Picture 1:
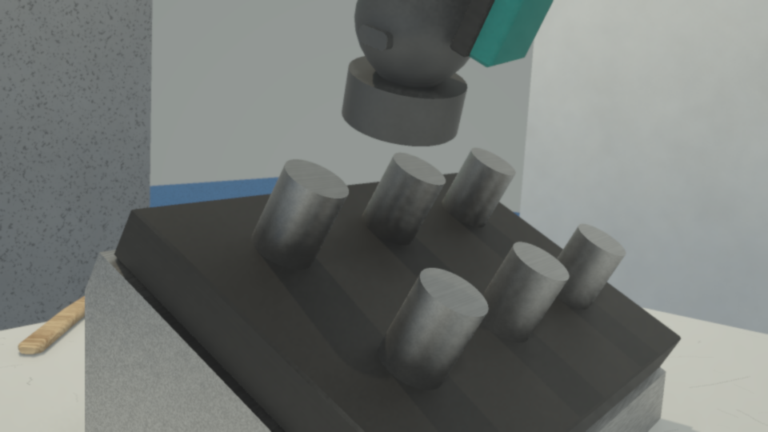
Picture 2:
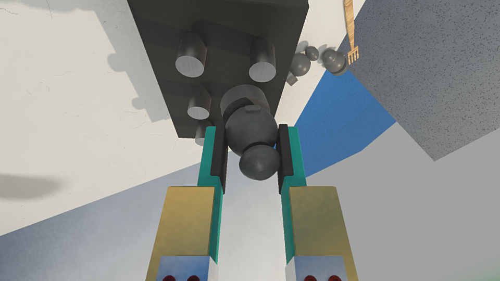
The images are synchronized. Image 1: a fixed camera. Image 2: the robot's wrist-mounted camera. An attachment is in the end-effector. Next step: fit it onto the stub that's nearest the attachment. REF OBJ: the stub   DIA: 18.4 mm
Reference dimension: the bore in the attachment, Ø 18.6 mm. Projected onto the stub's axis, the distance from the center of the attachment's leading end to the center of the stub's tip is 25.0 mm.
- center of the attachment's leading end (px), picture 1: (399, 121)
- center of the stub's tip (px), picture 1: (317, 178)
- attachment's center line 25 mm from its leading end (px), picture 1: (417, 23)
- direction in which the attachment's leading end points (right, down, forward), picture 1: [-0.16, 0.87, 0.47]
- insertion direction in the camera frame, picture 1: [-0.43, 0.81, 0.39]
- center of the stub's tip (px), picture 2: (262, 72)
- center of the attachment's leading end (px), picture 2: (243, 103)
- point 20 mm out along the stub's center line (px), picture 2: (263, 95)
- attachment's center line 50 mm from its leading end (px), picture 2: (261, 167)
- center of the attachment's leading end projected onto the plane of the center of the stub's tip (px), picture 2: (244, 75)
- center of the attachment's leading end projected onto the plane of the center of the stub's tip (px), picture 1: (357, 203)

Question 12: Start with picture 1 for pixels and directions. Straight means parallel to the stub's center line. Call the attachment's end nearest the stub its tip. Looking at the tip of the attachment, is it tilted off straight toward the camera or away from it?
Away

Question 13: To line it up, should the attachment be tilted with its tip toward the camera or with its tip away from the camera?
Tilt it 5° with its tip toward the camera.

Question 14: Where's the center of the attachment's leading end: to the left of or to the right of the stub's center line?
right

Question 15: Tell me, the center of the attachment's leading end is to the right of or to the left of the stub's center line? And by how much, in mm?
right, 12.3 mm

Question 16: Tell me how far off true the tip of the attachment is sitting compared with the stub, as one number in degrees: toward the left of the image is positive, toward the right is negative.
-16°

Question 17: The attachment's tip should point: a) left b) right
a

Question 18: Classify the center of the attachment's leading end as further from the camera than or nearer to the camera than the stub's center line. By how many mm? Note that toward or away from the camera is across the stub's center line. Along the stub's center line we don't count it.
nearer, 3.2 mm

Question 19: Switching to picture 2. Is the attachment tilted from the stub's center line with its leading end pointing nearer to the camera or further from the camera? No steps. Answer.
further

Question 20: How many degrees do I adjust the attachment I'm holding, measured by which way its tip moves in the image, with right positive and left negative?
12°

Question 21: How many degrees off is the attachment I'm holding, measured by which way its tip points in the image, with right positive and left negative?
-12°
